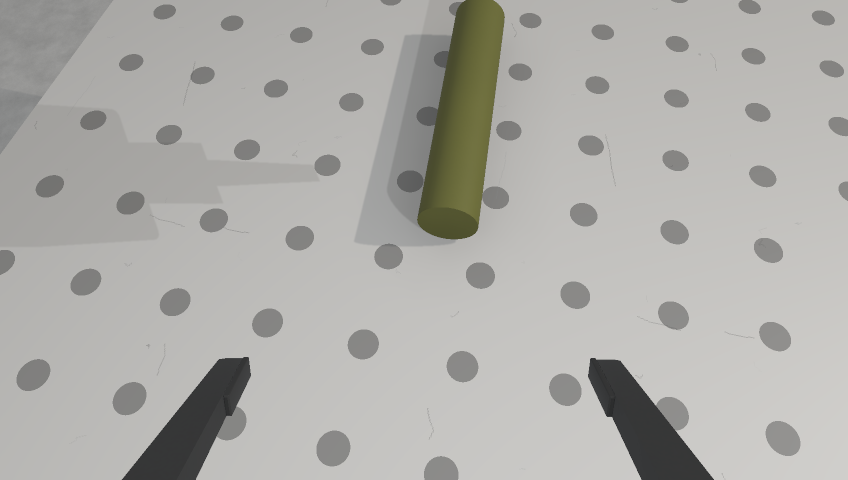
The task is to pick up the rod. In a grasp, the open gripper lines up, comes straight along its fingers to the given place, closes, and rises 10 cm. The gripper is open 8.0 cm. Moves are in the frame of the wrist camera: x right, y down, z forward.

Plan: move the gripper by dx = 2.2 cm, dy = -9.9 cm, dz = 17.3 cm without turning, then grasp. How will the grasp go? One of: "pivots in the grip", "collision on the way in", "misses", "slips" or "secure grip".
secure grip

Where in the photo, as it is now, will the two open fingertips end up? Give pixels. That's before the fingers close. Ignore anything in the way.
(389, 112) and (535, 113)

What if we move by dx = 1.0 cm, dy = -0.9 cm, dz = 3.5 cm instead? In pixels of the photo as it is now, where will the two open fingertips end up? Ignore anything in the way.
(318, 308) and (586, 309)

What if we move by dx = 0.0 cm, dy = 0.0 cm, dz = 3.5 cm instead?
(286, 339) and (554, 340)
